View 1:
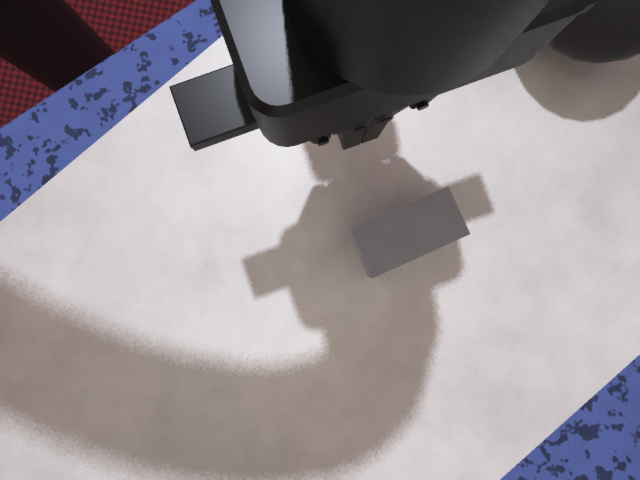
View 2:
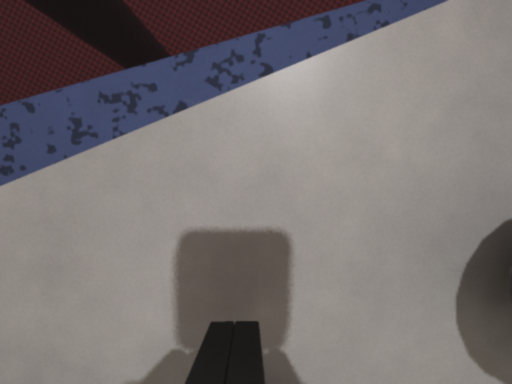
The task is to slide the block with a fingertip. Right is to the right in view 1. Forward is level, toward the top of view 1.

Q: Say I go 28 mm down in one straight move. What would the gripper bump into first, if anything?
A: The table
